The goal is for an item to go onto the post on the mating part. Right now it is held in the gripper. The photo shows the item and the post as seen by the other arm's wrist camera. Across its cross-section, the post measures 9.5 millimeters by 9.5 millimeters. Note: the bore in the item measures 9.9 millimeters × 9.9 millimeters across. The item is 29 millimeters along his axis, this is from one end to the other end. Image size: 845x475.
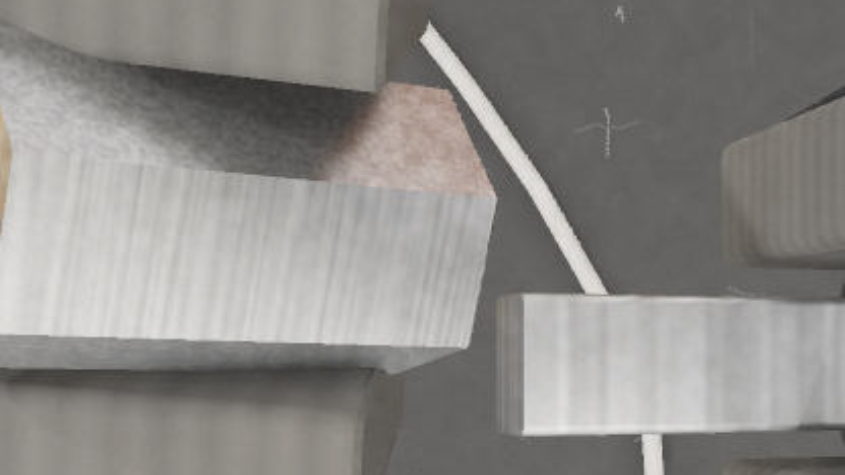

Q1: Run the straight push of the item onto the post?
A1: Not yet. Tilt the item's back end 20° away from the camera, pivoting on its leading end. Roll it 19° counterclockwise, as seen from its back end. Shift the item 8.8 mm down in the image and 4.0 mm towards the camera. Then slide it straight on.
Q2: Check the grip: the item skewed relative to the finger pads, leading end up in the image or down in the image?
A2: down
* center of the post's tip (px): (509, 364)
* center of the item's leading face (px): (424, 235)
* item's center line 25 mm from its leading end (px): (34, 204)
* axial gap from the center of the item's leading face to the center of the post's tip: 5.1 mm
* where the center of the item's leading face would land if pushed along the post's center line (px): (499, 237)
